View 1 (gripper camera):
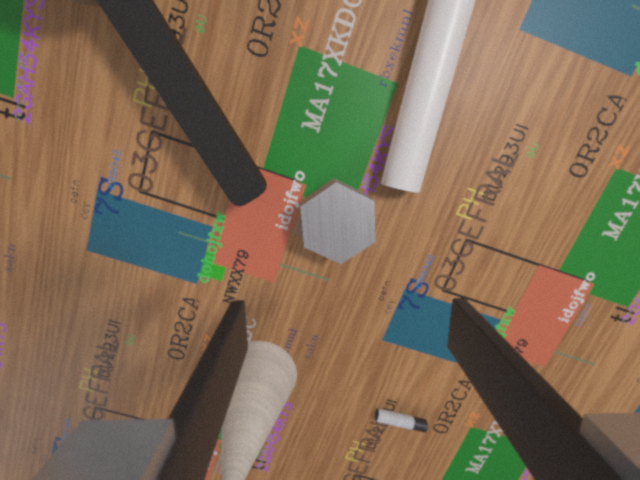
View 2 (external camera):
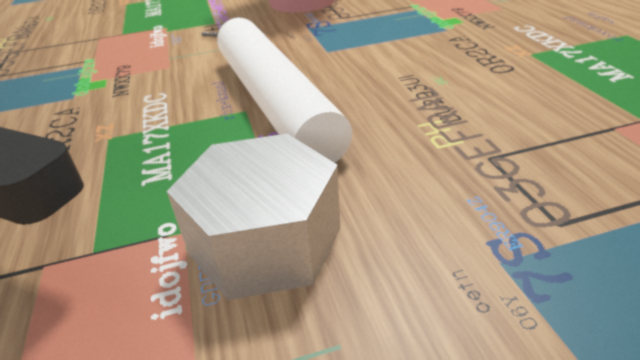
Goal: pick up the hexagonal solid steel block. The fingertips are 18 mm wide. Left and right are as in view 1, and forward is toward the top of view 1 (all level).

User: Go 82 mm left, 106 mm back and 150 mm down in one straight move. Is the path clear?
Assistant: No.
